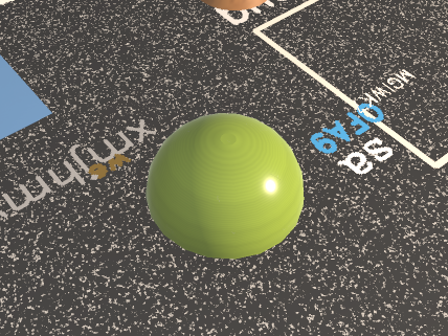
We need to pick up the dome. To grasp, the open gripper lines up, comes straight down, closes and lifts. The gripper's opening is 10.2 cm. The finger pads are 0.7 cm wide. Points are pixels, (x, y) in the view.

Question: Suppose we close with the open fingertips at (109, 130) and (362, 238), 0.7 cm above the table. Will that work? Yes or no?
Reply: Yes
